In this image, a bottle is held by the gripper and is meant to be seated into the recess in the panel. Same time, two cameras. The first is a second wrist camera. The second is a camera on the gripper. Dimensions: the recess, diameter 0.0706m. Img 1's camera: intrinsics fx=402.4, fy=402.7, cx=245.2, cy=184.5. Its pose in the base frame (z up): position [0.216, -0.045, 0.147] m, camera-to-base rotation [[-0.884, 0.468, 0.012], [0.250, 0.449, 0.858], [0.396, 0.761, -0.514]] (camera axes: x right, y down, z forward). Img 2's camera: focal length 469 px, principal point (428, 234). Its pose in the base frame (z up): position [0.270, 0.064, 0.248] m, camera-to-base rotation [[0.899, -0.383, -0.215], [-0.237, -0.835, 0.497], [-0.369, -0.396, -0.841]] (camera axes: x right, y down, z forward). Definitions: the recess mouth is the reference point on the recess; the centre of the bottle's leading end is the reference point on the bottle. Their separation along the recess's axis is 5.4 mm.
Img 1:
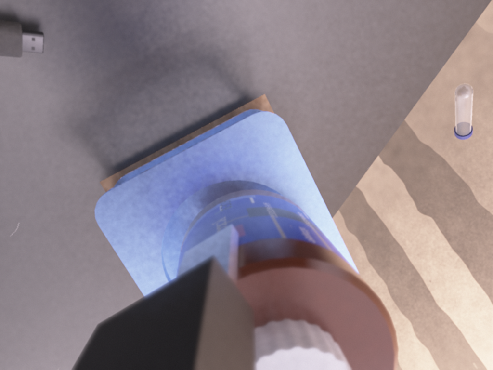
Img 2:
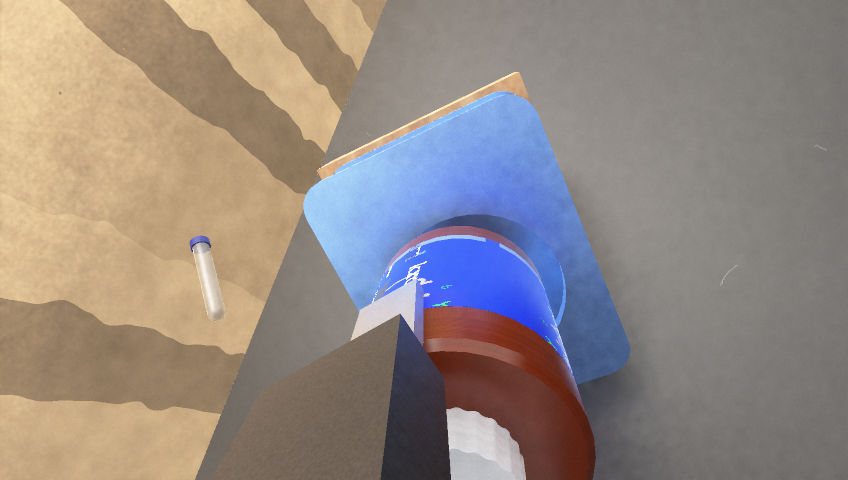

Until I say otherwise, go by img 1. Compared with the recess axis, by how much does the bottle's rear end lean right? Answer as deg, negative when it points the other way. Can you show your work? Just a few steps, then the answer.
Leading end at (250, 256)
50 mm back along its center line: (266, 312)
If it were straight, that would be at (266, 312)
The difference has a component of 0.0 px right
At about 2.9 px/mm, that's 0.0 / 2.9 = 0.0 mm
Its rear end leans asin(0.0 / 50) = 0° that way
So: 0
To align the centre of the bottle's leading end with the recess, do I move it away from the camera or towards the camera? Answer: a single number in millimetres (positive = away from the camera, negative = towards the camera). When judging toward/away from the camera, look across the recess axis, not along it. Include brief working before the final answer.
Img 1: leading end at (250, 256), recess at (236, 252)
Img 2: leading end at (460, 302), recess at (477, 297)
Let g be the gap along the axis, d the offset away from img 1's camera, and s the offset to the right in img 1
s ≈ 6.2 mm
In img 1 it looks 3.2 mm out along the axis: 0.38 g + 0.93 d - 0.04 s = 3.2
In img 2 it looks 1.8 mm out along the axis: 0.44 g - 0.89 d + 0.13 s = 1.8
Solving: g = 5.3 mm, d = 1.5 mm
So: -1.5
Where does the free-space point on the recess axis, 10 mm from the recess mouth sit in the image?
(237, 260)
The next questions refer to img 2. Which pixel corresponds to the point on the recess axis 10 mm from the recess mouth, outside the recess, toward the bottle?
(477, 309)
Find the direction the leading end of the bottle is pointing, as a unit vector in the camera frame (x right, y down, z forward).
[0.09, -0.32, 0.94]
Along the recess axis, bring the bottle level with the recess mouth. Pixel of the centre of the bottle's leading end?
(461, 296)
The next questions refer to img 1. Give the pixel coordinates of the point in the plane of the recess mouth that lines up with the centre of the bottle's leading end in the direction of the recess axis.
(249, 252)
